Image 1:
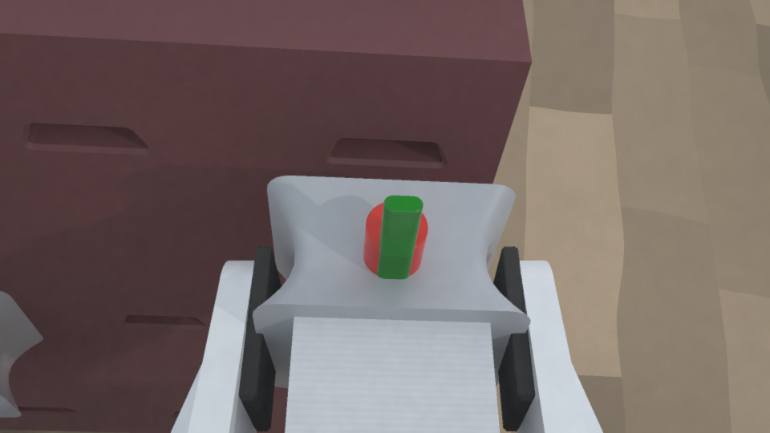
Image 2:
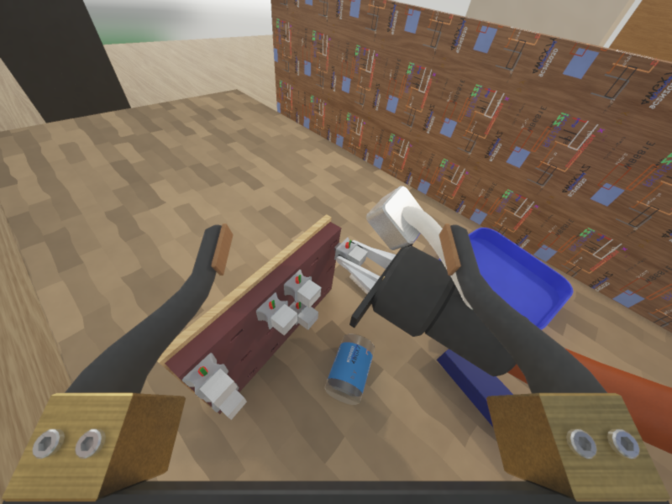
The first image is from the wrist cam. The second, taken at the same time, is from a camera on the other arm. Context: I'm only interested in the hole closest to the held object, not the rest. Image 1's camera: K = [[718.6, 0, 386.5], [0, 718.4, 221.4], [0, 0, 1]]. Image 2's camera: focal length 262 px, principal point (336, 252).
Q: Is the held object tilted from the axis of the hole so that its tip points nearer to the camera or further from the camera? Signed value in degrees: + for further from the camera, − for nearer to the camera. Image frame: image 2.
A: 0
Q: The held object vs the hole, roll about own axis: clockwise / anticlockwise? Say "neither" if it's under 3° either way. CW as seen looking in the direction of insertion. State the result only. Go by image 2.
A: neither
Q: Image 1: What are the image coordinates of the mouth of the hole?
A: (387, 153)
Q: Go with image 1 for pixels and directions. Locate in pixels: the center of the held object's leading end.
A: (386, 189)
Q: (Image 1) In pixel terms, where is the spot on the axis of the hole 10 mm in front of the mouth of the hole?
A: (386, 227)
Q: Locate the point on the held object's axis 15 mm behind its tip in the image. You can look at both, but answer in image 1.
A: (386, 314)
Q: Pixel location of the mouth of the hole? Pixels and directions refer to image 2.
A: (333, 243)
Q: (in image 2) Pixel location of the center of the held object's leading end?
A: (336, 245)
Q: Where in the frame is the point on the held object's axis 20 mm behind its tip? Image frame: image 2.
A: (352, 254)
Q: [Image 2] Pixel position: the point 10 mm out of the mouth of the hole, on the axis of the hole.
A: (340, 248)
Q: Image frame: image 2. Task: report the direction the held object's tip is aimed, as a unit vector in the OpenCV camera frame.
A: [-0.81, -0.49, 0.32]
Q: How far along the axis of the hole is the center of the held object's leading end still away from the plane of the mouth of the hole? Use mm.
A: 5 mm
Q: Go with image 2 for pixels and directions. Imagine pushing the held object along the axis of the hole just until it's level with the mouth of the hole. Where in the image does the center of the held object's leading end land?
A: (333, 243)
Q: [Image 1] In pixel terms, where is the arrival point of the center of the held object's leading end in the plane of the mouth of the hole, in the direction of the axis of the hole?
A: (387, 153)
